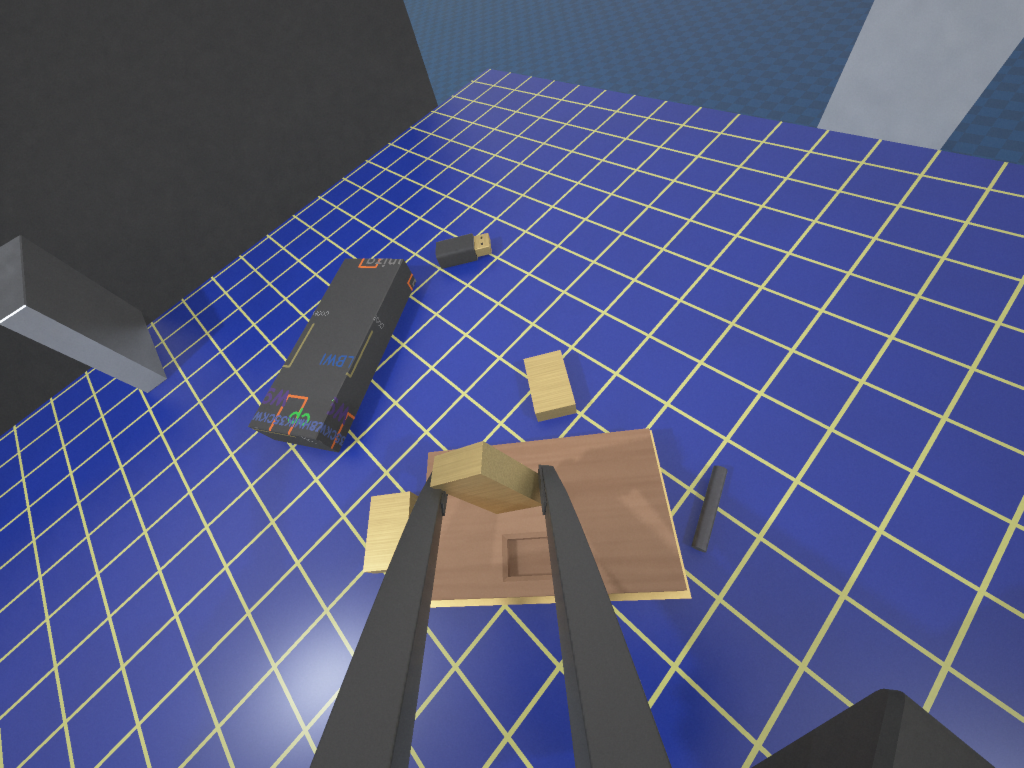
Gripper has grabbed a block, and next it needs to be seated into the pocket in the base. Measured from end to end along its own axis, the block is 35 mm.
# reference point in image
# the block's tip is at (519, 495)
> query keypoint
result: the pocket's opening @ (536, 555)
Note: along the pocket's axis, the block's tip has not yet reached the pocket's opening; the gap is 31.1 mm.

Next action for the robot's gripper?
Tilt the block's tail end 24.3 deg to the right and 4.8 deg toward the bottom of the picture, pivoting on its tip. Move the block 17.4 mm toward the bottom of the picture. Then push it straight in.
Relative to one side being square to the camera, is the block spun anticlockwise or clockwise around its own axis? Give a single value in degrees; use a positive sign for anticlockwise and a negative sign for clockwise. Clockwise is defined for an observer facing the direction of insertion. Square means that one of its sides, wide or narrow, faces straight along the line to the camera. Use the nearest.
30.1
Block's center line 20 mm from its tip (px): (485, 478)
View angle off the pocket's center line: 10.0 deg
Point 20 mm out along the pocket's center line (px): (528, 549)
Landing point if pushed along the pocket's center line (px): (532, 512)
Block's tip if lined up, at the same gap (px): (522, 545)
